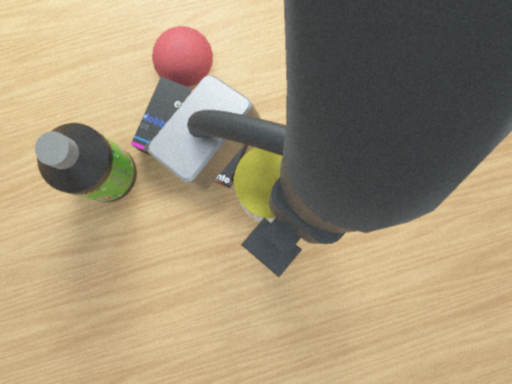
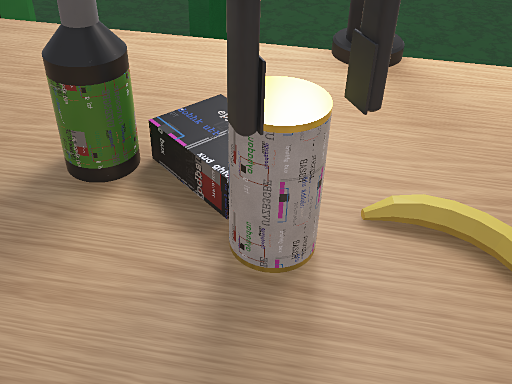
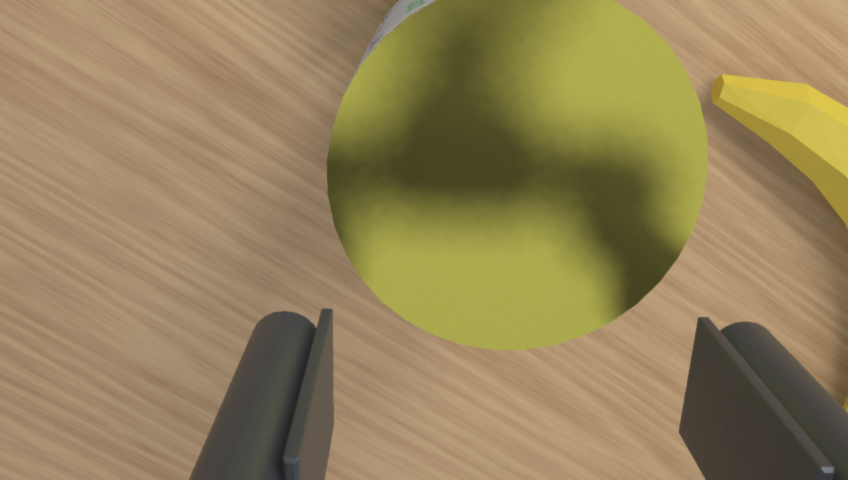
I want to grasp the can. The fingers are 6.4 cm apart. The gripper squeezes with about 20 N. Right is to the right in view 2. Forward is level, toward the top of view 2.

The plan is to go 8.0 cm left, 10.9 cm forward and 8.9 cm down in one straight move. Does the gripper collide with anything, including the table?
Yes
